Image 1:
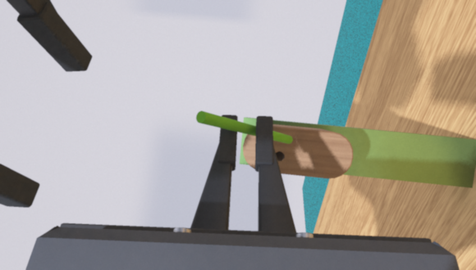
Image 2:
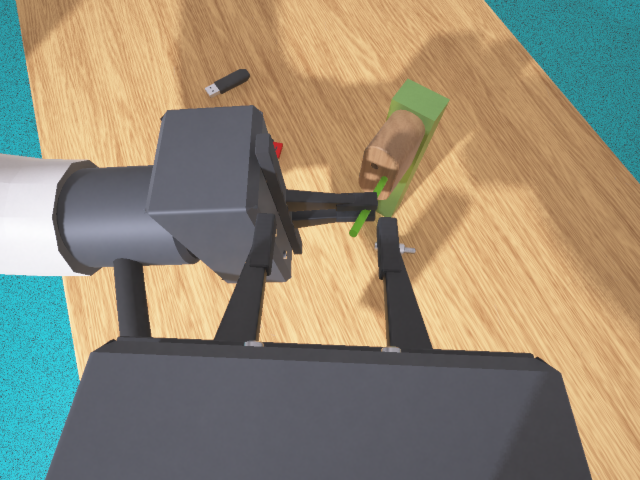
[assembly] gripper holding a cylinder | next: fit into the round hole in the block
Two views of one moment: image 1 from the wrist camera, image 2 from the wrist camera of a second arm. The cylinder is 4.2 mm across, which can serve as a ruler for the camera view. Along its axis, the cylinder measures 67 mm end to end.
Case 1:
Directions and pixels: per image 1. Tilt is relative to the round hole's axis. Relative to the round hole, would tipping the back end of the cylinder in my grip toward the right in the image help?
Yes
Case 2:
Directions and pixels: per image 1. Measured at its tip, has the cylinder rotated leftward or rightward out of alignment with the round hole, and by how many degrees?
Rightward, 31°
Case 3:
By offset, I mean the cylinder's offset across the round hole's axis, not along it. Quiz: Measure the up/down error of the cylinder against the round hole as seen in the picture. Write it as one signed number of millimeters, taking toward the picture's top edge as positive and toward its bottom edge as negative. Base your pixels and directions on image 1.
+9 mm
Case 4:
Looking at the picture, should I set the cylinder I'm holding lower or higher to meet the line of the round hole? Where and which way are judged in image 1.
lower
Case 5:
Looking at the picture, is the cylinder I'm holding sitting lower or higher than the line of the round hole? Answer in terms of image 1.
higher
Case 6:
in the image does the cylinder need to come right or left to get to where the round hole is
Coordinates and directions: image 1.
left
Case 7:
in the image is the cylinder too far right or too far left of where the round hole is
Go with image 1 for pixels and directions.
too far right
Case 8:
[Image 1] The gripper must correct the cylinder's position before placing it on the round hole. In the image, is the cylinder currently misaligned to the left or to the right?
To the right
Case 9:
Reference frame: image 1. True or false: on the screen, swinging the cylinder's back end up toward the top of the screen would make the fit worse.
True
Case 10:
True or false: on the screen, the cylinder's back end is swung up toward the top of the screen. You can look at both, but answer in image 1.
True
